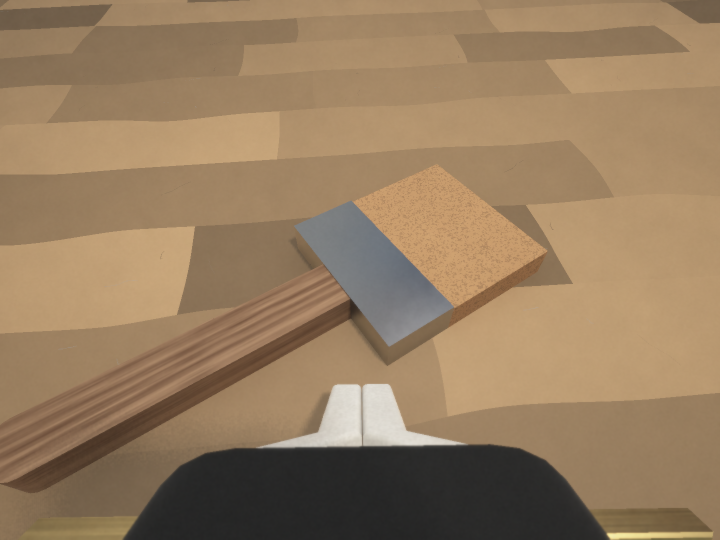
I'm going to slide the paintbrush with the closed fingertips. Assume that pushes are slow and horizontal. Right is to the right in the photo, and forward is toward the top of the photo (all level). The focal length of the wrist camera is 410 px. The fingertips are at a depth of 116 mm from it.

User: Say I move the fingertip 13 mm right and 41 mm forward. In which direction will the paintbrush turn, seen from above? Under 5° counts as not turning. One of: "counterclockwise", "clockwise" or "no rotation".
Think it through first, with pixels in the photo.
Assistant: The push goes from (362, 414) to (400, 295).
In the photo, it goes mostly up.
The center of mass is at (349, 284).
The push's line passes right of the center of mass.
Pushing up, right of the center of mass, turns it counterclockwise.
Answer: counterclockwise

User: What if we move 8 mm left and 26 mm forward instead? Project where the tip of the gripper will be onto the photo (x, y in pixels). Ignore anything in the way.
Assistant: (335, 333)

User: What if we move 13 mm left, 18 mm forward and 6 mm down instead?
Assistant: (320, 365)

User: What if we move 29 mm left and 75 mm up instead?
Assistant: (155, 225)
